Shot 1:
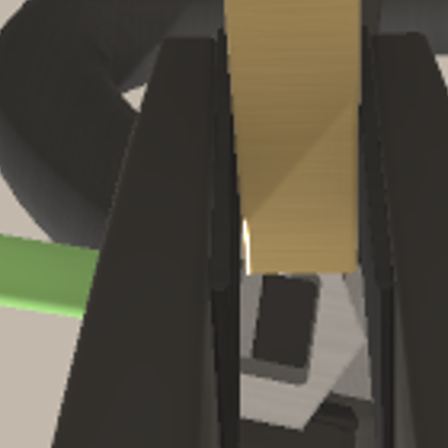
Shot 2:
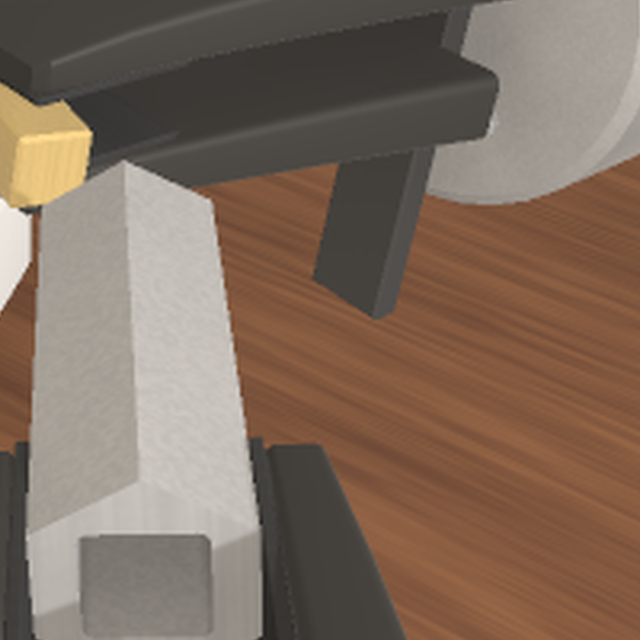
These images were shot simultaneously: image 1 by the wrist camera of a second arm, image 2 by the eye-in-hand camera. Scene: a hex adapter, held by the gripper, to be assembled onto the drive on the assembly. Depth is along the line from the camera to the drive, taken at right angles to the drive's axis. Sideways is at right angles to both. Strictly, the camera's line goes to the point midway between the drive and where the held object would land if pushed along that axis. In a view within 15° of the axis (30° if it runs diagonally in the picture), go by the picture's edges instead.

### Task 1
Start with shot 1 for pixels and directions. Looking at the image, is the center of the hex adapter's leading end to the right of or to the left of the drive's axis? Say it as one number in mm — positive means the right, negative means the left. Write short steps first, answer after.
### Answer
Leading end at x=263, y=319, drive at x=299, y=223
Gap along the axis ≈ 20.9 mm
Pushed straight on, it lands at x=256, y=206
Its miss has a component of 42.4 px to the left
Scale that way ≈ 11.46 px/mm
Offset = 42.4 / 11.46 = 3.7 mm
Answer: -3.7

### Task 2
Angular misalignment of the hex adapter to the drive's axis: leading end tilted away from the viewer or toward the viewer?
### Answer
toward

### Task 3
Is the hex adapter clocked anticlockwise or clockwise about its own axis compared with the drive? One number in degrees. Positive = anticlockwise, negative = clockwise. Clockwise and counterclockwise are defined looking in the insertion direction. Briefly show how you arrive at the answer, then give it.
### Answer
Across its leading end, its midline runs from x=249, y=419 to x=278, y=225
Matched to the drive, that would run from x=266, y=420 to x=261, y=223
So it's rolled about 11° anticlockwise
Answer: 11

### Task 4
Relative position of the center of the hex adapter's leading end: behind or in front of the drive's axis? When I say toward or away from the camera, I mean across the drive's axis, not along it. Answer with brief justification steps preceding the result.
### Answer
Shot 1: leading end at x=263, y=319, drive at x=299, y=223
Shot 2: leading end at x=128, y=243, drive at x=52, y=171
Let g be the gap along the axis, d the offset away from shot 1's camera, and s the offset to the right in shot 1
s ≈ -3.7 mm
In shot 1 it looks 8.5 mm out along the axis: 0.48 g - 0.88 d - 0.02 s = 8.5
In shot 2 it looks 1.2 mm across the axis (right is positive): -0.74 d - 0.67 s = 1.2
Solving: g = 20.7 mm, d = 1.7 mm
Answer: behind
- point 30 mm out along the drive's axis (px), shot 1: x=305, y=380
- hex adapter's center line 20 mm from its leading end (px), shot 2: x=134, y=362
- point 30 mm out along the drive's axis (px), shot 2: x=179, y=323
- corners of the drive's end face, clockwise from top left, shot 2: x=24, y=143, x=90, y=136, x=80, y=199, x=15, y=207
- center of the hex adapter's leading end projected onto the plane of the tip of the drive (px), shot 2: x=43, y=144

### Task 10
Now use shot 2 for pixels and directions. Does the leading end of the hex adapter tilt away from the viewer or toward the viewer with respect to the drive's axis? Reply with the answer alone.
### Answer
away

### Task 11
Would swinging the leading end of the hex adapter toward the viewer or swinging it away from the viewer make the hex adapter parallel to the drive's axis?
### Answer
toward

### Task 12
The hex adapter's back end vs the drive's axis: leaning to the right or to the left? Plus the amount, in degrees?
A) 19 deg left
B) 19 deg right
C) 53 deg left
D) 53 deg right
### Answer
A
